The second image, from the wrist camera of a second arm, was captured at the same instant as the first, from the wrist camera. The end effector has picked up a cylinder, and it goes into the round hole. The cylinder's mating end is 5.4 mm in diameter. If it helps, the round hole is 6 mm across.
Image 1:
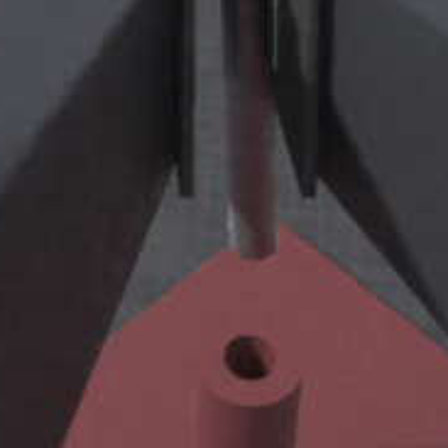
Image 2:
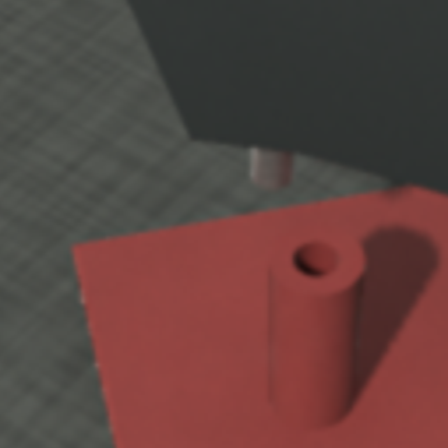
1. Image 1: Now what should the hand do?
Tilt the cylinder's top 4° right, pivoting on its bottom. Shift the cylinder 0.5 mm right and 6.5 mm towards the camera. Then slide it straight in.
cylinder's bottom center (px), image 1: (253, 244)
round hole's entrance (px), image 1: (249, 357)
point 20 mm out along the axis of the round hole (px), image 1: (259, 236)
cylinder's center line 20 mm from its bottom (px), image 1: (250, 116)
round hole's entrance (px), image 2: (316, 259)
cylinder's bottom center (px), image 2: (273, 176)
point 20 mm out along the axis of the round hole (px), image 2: (320, 141)
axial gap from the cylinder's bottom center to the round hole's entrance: 11.1 mm
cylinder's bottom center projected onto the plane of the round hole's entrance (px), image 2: (273, 239)
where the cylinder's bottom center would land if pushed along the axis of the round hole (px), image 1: (248, 309)
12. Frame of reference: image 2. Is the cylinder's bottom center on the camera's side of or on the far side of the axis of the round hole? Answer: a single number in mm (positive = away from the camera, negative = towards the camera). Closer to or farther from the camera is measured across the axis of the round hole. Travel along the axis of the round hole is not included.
3.4
